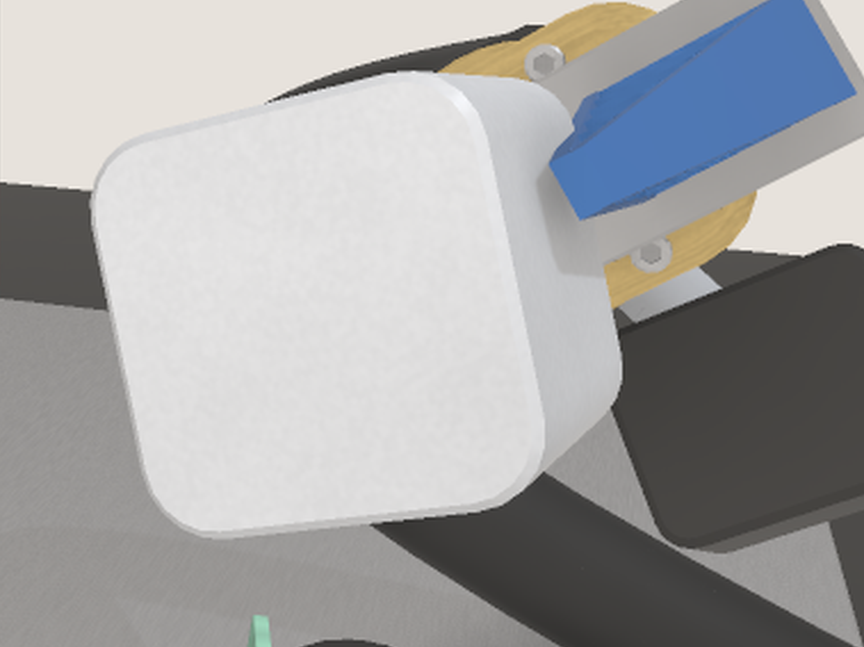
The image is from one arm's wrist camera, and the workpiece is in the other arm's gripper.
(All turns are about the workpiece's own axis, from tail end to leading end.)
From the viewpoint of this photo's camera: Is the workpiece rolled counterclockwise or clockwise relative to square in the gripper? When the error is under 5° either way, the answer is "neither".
Clockwise
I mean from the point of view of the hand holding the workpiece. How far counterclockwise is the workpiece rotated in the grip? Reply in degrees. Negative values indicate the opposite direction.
17
